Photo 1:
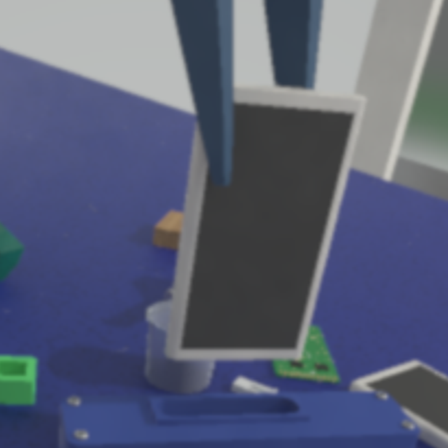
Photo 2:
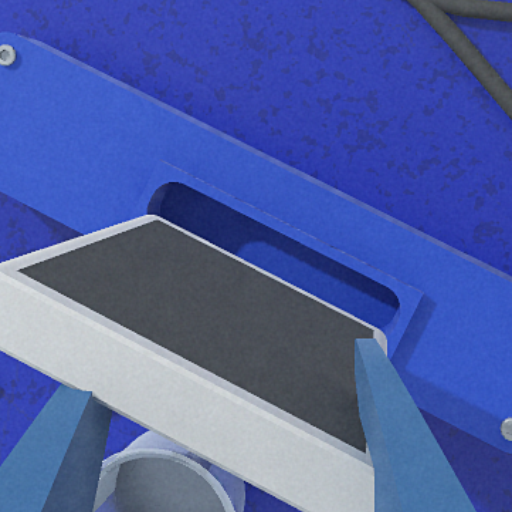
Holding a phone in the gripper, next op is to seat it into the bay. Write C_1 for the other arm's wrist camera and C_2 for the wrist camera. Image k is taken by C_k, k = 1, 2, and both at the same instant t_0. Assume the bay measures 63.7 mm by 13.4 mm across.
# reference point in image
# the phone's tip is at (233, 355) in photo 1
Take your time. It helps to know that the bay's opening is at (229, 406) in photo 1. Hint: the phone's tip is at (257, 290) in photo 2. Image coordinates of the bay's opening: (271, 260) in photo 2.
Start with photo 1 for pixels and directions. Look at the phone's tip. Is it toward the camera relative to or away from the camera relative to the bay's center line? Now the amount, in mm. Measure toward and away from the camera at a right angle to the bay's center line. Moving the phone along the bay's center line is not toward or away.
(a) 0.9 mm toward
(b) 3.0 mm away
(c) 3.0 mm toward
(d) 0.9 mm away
b
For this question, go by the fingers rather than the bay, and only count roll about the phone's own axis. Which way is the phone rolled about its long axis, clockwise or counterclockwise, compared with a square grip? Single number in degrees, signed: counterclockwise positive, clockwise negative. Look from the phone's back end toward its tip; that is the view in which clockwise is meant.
-26.3
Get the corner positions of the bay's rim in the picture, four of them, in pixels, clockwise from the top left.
(154, 399), (291, 396), (303, 413), (161, 416)
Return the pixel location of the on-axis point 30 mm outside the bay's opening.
(242, 344)
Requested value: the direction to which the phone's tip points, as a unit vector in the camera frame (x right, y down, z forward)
[-0.11, 0.85, 0.51]
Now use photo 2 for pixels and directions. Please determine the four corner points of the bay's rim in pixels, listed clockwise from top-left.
(163, 173), (408, 297), (382, 350), (138, 224)
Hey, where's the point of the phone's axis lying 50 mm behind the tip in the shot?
(225, 329)
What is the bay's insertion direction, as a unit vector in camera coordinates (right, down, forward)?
[0.10, 0.02, 0.99]
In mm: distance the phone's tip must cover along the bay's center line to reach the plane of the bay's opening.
23.0 mm
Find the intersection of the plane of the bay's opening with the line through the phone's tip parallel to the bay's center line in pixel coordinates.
(268, 277)
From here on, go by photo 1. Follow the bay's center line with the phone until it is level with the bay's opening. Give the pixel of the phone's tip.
(224, 401)
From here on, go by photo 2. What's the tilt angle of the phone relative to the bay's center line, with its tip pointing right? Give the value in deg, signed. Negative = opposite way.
+0.1
